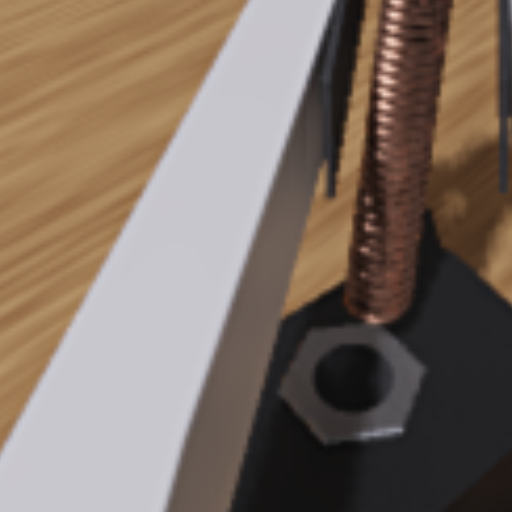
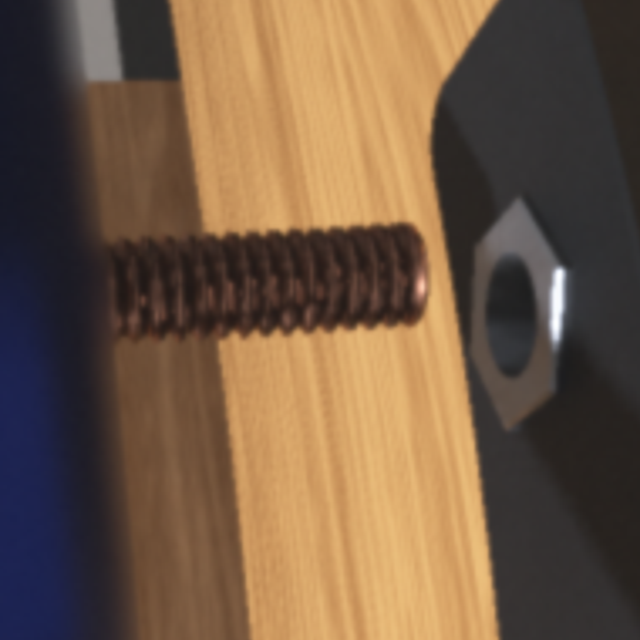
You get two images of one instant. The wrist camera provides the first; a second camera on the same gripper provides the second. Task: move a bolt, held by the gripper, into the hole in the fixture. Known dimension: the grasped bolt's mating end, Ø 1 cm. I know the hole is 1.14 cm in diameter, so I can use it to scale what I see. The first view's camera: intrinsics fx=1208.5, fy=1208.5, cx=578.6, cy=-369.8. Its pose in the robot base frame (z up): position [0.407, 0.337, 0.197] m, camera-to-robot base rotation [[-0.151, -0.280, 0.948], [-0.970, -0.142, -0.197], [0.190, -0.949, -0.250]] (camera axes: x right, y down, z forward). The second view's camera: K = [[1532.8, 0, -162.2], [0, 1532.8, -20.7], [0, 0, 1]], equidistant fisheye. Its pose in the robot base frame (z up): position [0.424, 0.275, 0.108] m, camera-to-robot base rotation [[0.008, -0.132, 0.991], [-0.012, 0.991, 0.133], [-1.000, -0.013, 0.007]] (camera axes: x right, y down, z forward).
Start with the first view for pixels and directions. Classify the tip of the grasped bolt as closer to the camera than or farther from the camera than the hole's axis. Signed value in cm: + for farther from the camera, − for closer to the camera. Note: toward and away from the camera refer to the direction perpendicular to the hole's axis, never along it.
0.65
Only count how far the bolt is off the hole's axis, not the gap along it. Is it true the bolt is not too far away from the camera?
No
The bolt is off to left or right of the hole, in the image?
Right
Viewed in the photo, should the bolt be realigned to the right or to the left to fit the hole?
Left
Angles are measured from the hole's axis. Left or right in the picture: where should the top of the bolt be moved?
Right
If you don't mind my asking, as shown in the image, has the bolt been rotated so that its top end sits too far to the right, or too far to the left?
Its top end sits 2° too far to the left.
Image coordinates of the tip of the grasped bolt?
[377, 298]
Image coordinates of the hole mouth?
[353, 377]
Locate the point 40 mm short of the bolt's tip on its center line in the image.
[409, 57]
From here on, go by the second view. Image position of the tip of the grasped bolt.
[412, 274]
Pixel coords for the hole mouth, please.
[510, 315]
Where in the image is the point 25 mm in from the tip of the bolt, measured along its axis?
[145, 289]
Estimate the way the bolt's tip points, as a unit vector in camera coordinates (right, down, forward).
[1.00, -0.02, -0.02]
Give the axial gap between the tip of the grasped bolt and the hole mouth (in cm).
0.75 cm
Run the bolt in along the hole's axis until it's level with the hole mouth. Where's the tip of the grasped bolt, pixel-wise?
[487, 271]
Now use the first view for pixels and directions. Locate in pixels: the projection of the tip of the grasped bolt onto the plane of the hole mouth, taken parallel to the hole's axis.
[369, 340]
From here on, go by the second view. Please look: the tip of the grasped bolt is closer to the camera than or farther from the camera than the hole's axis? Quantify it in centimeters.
Farther, 0.52 cm
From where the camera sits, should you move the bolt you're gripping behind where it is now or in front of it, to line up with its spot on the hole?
In front
